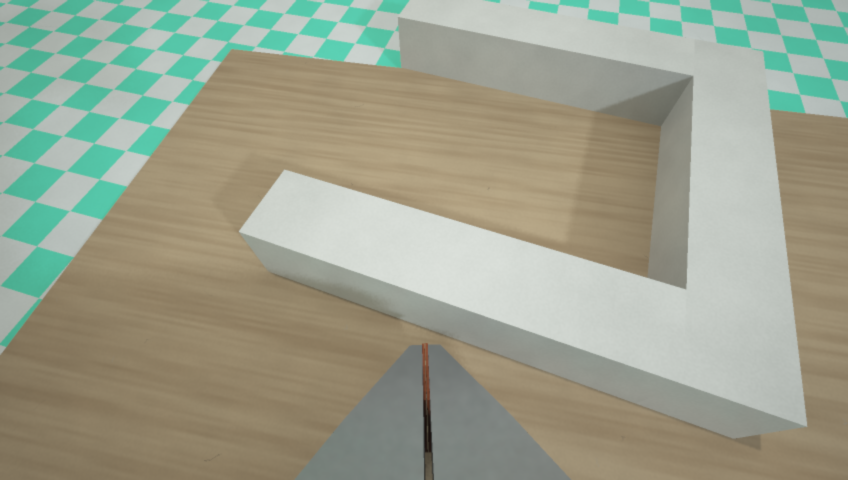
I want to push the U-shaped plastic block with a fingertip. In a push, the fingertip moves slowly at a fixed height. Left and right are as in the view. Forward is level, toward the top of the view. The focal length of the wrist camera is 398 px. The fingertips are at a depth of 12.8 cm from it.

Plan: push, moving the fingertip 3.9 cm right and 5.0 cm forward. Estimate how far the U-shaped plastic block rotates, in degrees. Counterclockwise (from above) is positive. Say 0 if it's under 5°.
0
